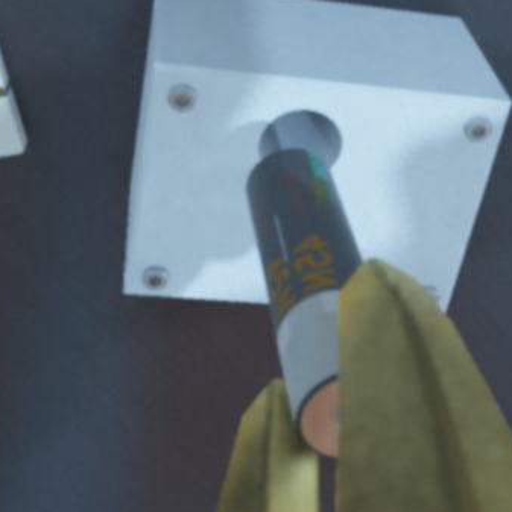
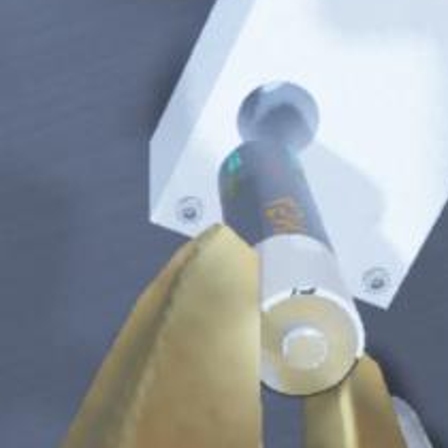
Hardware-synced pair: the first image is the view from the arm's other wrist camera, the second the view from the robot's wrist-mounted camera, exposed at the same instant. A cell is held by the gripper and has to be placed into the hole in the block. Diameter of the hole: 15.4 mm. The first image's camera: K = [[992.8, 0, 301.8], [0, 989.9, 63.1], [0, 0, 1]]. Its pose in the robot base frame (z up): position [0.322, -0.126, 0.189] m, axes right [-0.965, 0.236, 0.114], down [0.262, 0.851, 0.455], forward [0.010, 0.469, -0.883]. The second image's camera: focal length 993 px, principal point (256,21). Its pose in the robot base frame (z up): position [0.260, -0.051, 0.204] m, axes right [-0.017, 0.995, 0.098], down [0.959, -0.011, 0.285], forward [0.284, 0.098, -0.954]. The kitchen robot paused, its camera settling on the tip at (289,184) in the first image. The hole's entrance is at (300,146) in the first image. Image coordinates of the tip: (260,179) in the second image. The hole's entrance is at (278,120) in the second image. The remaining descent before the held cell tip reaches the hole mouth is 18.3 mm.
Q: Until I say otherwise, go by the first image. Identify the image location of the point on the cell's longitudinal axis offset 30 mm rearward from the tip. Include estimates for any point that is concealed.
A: (323,305)
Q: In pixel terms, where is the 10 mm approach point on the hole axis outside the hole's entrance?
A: (307,176)
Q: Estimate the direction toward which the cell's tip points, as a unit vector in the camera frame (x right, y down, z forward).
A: [-0.17, -0.44, 0.88]
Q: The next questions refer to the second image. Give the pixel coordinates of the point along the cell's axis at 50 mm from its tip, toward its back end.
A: (303,345)
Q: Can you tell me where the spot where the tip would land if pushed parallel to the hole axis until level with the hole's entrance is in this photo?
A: (250,135)
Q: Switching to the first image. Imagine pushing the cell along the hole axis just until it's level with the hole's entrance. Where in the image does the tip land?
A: (278,127)
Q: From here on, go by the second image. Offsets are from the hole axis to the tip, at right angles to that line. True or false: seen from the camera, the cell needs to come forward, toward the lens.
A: True
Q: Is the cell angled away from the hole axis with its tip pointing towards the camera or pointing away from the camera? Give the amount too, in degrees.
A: away, 3°
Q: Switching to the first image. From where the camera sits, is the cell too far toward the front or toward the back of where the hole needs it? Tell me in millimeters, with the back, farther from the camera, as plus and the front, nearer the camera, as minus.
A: -4.8 mm
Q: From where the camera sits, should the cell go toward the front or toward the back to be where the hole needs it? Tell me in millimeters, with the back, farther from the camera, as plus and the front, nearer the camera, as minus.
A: +4.8 mm
